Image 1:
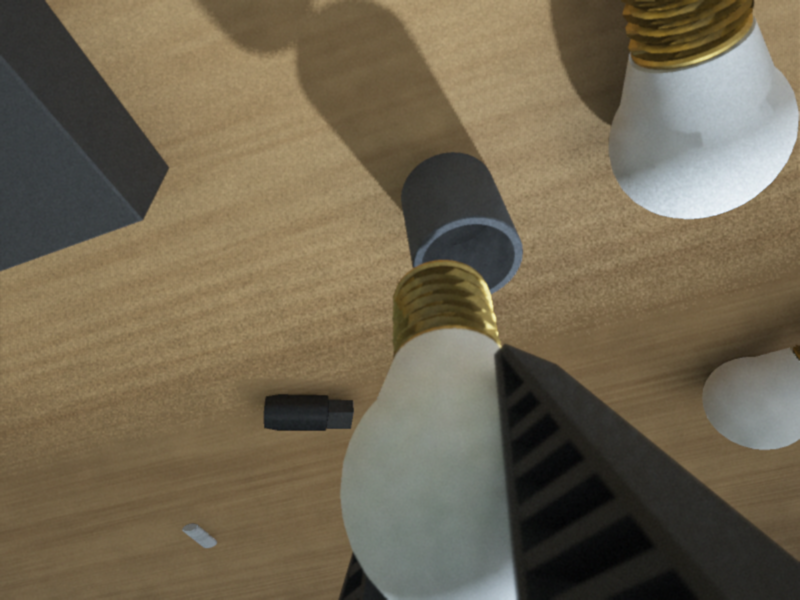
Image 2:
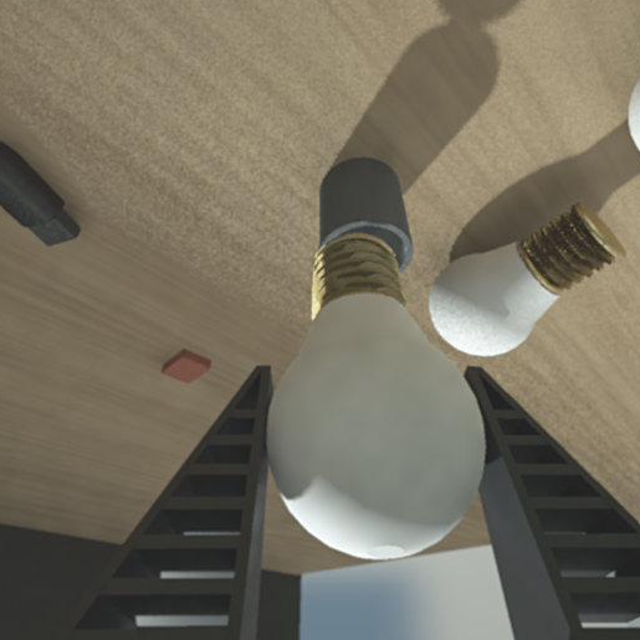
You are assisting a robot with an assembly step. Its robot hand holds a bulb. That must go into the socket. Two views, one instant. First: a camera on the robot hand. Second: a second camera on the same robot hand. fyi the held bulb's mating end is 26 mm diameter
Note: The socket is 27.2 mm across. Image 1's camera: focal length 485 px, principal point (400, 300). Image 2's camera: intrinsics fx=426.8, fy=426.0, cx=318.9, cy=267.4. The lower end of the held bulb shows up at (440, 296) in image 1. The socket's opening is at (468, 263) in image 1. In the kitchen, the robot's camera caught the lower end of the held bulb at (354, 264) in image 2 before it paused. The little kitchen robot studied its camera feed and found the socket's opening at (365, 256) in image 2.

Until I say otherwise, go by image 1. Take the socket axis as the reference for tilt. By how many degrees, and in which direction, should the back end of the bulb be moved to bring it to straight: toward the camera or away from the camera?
4.6°, away from the camera

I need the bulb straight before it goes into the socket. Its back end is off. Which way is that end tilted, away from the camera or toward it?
Toward the camera.

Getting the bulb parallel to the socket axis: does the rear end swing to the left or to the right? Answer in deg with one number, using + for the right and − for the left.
3.9

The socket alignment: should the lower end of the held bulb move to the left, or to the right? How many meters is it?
0.0096 m right

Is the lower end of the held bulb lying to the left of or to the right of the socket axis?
Left
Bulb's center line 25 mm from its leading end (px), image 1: (448, 366)
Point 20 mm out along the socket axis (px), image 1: (483, 312)
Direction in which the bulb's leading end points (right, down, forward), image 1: [-0.01, -0.65, 0.76]
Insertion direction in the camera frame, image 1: [-0.09, -0.69, 0.72]
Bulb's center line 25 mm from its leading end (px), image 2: (361, 326)
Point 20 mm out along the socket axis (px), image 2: (370, 301)
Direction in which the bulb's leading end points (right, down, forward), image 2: [-0.01, -0.65, 0.76]
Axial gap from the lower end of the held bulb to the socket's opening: 0.0124 m
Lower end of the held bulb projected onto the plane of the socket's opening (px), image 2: (352, 237)
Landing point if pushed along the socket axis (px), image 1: (434, 266)
